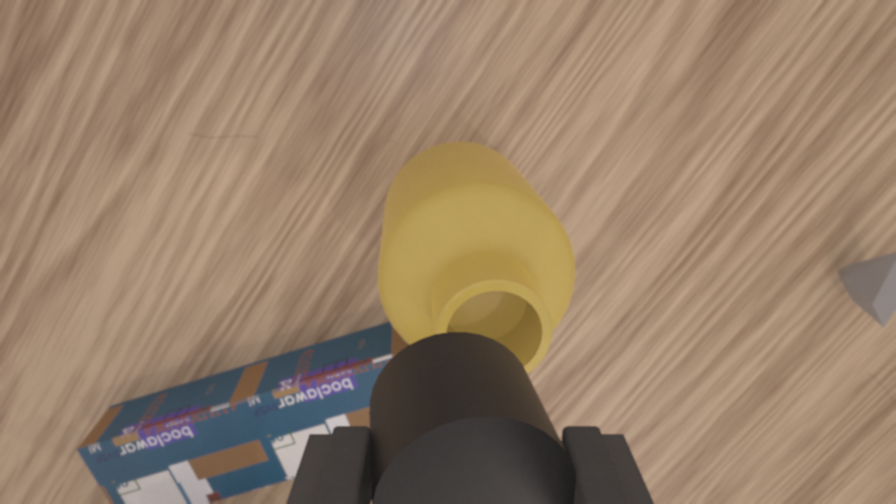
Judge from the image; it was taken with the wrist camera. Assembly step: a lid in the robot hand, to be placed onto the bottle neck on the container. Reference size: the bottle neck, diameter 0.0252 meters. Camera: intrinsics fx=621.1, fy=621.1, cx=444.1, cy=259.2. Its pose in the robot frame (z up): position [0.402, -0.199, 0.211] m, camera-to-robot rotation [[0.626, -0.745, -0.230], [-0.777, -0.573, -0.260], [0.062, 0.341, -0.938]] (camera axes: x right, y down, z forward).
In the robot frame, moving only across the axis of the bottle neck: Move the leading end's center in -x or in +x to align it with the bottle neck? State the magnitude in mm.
7.9 mm +x
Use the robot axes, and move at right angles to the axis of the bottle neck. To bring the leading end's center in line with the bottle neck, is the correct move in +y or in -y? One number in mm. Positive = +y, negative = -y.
-7.5
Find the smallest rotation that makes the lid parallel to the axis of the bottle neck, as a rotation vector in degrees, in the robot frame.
[-3, -3, 0]
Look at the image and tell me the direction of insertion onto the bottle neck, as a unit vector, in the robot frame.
[0.00, 0.00, -1.00]
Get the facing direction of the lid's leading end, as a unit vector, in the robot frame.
[-0.05, 0.05, -1.00]
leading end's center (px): (451, 404)
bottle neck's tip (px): (494, 335)
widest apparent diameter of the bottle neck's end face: 114 px
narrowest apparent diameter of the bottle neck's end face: 100 px
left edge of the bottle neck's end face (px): (438, 347)
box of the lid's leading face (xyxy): [369, 331, 531, 472]
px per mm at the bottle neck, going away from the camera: 4.2
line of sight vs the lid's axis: 34°
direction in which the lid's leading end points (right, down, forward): [-0.13, -0.34, 0.93]
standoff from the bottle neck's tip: 23.4 mm
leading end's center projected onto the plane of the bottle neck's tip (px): (443, 343)
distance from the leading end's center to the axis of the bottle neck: 10.9 mm
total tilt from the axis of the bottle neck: 4°
